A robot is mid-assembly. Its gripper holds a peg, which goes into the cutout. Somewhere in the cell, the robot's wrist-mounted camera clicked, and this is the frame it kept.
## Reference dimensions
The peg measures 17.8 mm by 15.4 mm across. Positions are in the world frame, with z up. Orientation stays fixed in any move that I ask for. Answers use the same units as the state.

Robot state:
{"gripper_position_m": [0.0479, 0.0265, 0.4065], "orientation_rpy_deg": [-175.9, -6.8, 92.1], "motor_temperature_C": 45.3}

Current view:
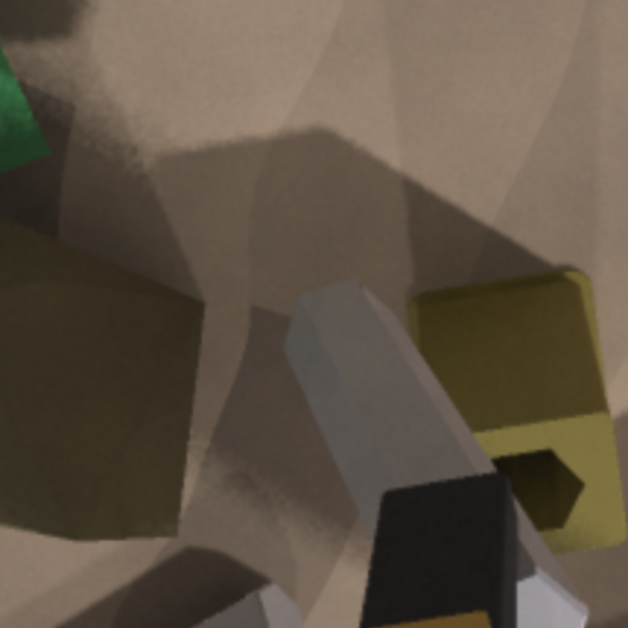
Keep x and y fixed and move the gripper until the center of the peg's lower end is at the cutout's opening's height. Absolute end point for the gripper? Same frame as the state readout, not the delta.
[0.0479, 0.0265, 0.4027]

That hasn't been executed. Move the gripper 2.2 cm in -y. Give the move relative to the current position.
[0.0000, -0.0220, 0.0000]
